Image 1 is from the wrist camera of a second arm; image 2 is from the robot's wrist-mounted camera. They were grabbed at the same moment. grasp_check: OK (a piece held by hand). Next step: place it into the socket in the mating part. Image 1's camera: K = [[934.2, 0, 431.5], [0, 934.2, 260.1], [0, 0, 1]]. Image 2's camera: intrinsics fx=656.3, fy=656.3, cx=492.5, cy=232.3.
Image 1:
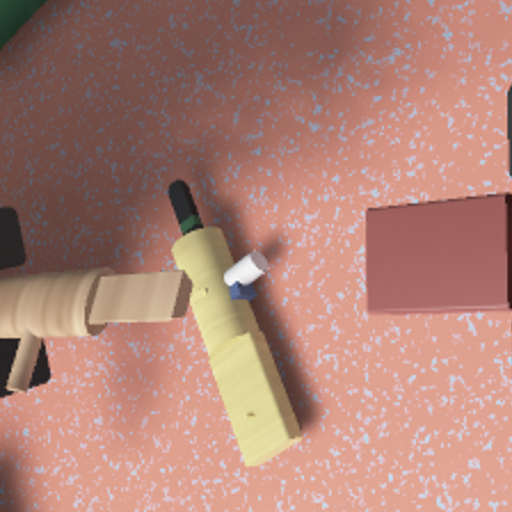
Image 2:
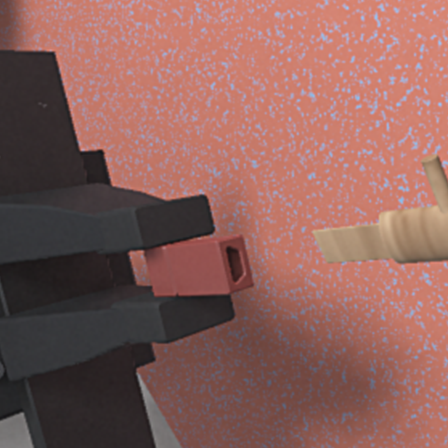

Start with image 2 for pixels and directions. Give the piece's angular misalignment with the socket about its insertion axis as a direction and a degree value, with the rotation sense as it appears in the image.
anticlockwise 17 deg

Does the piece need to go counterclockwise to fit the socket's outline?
No

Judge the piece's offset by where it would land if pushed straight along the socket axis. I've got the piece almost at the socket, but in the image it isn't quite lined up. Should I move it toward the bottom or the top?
bottom

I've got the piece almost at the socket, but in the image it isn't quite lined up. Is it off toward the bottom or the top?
top

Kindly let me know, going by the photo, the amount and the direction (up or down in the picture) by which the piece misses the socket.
Up, 2 mm

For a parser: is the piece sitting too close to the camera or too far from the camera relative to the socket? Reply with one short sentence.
It is too close to the camera.

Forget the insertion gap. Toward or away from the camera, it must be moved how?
Away from the camera
